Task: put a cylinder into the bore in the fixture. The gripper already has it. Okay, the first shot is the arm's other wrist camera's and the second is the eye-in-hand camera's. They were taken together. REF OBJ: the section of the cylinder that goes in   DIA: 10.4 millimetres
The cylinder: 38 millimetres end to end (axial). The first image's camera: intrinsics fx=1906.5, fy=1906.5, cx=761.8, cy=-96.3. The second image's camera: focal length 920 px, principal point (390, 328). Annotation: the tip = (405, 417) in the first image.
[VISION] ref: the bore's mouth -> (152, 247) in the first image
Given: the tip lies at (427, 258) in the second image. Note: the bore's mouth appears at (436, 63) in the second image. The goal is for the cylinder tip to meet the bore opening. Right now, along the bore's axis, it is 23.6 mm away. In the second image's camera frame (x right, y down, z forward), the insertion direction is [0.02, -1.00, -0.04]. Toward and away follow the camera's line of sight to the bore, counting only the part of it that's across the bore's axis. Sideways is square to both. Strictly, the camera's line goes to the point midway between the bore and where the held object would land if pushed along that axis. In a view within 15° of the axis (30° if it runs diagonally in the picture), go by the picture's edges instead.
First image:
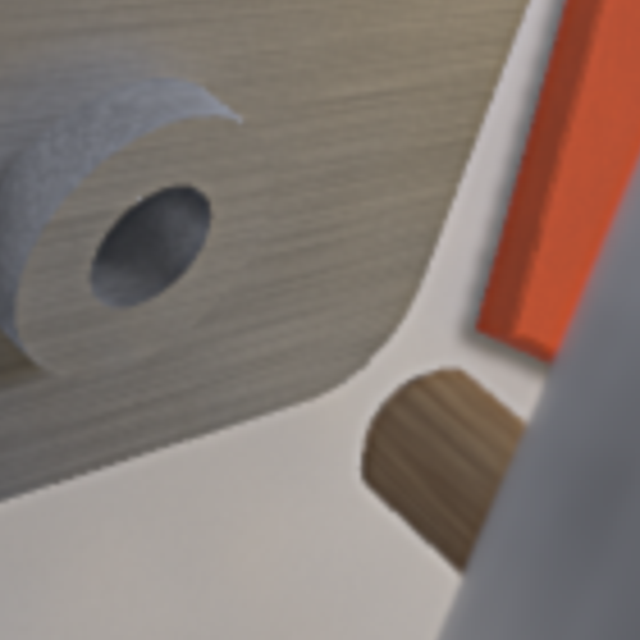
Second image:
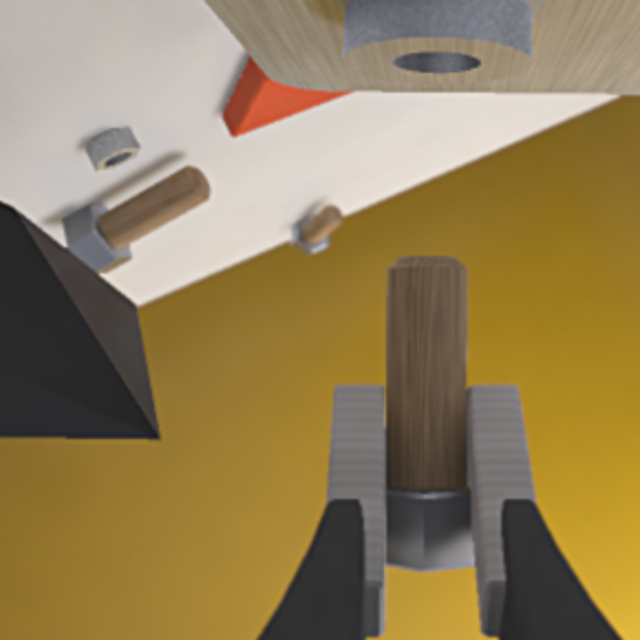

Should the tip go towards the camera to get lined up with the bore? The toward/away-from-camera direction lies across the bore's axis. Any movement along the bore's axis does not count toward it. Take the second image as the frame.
yes
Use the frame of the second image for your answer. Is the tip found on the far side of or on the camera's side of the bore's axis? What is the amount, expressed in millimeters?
far side, 5.0 mm
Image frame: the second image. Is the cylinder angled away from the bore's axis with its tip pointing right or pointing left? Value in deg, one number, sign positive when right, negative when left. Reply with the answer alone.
-1
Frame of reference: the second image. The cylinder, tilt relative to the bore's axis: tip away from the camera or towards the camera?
away
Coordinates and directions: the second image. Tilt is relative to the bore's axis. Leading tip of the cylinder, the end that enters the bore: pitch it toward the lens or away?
Toward the lens
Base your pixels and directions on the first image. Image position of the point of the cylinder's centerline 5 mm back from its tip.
(450, 458)
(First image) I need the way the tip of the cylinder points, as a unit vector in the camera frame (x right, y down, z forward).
[-0.74, -0.43, 0.52]
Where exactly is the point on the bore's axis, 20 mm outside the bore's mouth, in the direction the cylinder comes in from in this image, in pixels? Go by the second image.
(432, 227)
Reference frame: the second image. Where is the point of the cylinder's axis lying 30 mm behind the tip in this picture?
(425, 492)
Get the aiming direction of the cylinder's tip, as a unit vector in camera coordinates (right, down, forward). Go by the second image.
[0.01, -1.00, 0.01]
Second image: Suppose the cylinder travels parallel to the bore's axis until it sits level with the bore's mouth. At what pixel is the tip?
(432, 72)
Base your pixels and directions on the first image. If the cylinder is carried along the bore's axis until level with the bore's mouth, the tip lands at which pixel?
(201, 243)
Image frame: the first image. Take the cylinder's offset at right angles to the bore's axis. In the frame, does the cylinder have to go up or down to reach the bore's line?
It has to go down in the frame.
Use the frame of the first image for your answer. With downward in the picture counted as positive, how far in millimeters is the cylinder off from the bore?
-2.5 mm
